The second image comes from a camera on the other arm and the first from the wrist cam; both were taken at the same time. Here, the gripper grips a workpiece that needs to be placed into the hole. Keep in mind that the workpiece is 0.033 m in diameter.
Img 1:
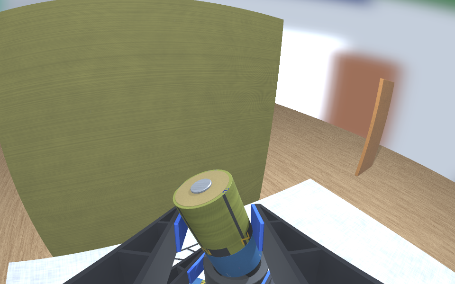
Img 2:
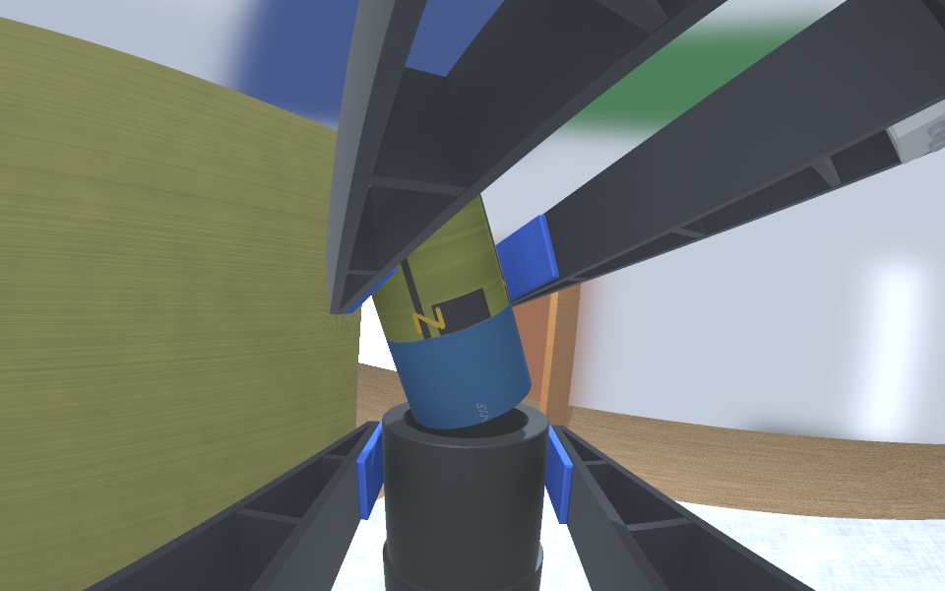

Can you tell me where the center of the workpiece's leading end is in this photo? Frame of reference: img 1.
(237, 257)

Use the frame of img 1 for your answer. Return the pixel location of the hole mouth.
(236, 259)

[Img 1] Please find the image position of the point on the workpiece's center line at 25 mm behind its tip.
(225, 233)

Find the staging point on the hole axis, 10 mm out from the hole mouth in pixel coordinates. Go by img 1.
(236, 251)

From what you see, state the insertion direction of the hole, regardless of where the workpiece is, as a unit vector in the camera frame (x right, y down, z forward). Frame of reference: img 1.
[-0.01, 0.93, 0.37]

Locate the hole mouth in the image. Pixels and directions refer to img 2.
(465, 416)

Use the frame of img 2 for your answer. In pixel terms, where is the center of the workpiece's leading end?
(472, 397)

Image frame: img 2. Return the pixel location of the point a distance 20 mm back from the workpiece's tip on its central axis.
(450, 328)

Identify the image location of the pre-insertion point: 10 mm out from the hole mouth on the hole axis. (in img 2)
(466, 381)

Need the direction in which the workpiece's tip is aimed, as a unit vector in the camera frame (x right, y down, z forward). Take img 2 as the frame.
[0.27, 0.94, 0.20]

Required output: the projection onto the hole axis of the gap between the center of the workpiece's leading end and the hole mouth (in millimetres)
6.1

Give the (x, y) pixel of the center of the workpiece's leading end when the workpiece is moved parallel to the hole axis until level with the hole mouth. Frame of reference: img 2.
(471, 418)

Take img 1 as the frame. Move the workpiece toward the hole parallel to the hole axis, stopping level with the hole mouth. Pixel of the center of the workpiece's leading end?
(237, 262)

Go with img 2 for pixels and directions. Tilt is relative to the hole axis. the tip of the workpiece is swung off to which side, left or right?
right

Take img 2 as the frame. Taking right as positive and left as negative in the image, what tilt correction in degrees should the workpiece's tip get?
-17°

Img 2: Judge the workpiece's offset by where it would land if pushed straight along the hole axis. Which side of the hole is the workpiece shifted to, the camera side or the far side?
The camera side, 1.6 mm.

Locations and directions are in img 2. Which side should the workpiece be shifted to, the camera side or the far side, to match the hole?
The far side, 1.6 mm.

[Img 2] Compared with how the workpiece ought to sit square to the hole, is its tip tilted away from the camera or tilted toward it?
Away from the camera

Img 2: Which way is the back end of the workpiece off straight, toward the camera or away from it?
Toward the camera, by 10°.

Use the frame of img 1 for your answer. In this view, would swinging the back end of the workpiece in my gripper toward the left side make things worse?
Yes

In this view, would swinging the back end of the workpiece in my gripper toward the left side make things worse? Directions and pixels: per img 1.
Yes

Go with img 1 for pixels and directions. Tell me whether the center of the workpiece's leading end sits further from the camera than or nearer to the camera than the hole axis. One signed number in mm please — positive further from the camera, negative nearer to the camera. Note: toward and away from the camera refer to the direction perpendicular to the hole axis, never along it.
-2.2

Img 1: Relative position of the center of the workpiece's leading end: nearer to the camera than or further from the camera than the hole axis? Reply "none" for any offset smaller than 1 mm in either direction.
Nearer

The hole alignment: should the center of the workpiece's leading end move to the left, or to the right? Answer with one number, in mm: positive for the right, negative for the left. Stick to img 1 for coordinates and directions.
-0.7
